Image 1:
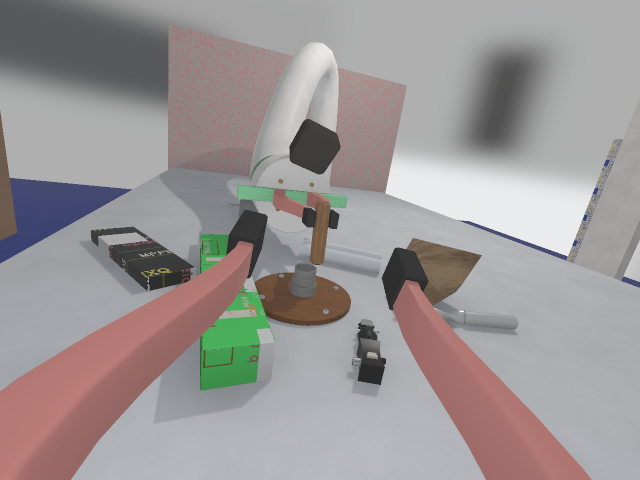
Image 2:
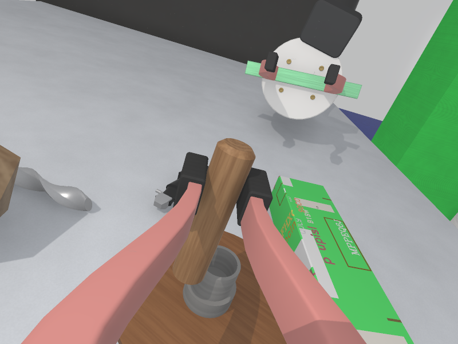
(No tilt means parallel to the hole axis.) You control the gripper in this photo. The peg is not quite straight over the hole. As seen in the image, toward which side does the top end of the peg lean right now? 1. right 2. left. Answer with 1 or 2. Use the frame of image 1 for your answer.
2
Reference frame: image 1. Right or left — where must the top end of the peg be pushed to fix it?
It must be pushed to the right.
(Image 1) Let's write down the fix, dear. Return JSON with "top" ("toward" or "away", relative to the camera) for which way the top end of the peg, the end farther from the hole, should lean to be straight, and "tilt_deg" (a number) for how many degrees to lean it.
{"top": "away", "tilt_deg": 6}
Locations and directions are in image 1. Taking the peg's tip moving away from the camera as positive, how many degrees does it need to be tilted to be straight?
-6°
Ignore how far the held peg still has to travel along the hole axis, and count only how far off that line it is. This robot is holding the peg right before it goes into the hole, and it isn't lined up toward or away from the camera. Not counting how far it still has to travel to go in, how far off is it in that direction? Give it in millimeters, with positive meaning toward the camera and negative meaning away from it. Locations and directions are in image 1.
-13 mm
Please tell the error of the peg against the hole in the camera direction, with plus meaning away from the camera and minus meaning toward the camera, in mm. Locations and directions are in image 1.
+13 mm
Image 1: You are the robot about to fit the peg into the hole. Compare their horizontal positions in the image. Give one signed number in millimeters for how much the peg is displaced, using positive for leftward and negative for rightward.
-8 mm
